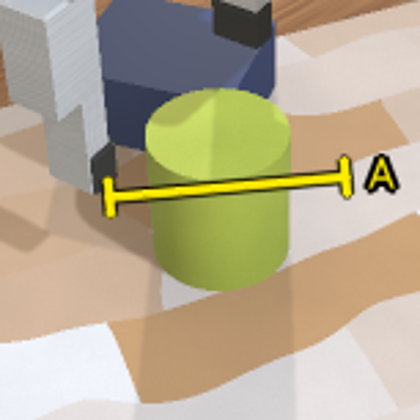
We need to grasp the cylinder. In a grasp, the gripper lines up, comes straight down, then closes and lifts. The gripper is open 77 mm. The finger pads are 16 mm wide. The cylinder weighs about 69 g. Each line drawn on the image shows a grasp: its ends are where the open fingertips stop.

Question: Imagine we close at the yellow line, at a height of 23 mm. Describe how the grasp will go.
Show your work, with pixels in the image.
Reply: Open fingertips: (109, 197) and (345, 177)
Way in: clear.
The fingers overlap it by 24 mm from their tips.
Width at the pads: 45 mm
Once gripped, the pads press on it head-on.
Weight: about 69 g
Center of mass: (219, 188), 1 mm horizontally from the middle of where it's gripped
The pads can hold that.
Answer: It's held firmly, and lifts cleanly.
